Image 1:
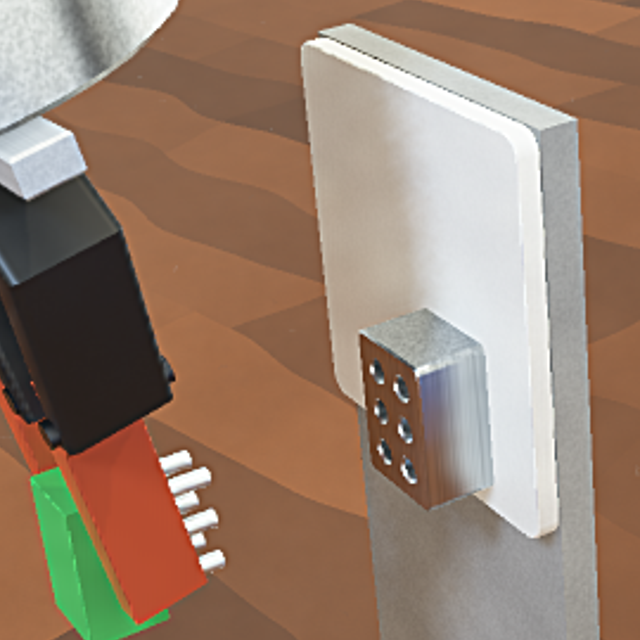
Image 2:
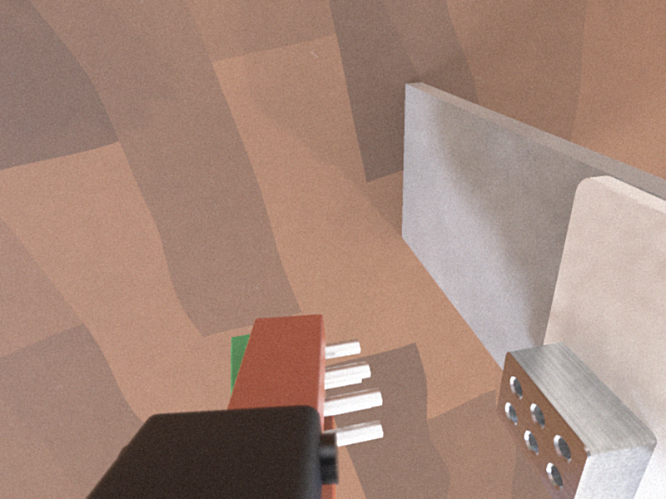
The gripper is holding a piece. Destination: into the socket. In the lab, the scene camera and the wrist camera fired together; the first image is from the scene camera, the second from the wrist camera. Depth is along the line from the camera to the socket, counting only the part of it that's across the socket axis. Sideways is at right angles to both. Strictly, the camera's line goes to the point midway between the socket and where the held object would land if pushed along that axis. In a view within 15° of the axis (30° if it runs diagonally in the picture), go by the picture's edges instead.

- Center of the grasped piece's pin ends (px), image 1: [204, 508]
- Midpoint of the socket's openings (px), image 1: [392, 420]
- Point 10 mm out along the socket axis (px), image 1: [342, 439]
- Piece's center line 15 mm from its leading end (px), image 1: [124, 538]
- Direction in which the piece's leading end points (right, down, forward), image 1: [0.87, -0.27, 0.42]
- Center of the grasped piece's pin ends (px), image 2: [368, 384]
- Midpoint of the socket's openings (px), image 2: [534, 429]
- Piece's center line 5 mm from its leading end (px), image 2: [344, 389]
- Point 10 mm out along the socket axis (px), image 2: [489, 439]
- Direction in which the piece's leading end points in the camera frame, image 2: [0.98, -0.14, 0.16]
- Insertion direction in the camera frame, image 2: [0.98, -0.14, 0.16]
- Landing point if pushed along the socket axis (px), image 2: [514, 357]
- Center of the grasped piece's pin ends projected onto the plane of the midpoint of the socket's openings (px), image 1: [366, 447]
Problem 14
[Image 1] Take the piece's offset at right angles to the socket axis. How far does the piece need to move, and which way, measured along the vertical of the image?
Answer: 2.9 mm toward the top
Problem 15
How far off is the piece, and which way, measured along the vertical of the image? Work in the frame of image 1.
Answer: 2.9 mm toward the bottom
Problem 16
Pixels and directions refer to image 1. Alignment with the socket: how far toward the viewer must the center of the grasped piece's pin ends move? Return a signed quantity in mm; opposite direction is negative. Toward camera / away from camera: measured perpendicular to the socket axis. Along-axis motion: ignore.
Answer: 14.7
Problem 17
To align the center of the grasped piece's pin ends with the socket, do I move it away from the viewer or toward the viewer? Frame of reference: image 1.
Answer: Toward
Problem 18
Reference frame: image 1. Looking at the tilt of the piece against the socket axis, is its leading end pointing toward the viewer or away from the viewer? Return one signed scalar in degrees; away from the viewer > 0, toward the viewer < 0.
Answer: 0
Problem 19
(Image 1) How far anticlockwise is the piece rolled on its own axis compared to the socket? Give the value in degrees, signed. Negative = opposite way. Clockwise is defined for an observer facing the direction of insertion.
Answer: 4
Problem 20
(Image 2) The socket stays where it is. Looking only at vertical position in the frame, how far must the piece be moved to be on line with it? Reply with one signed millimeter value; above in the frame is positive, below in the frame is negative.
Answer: -14.9 mm
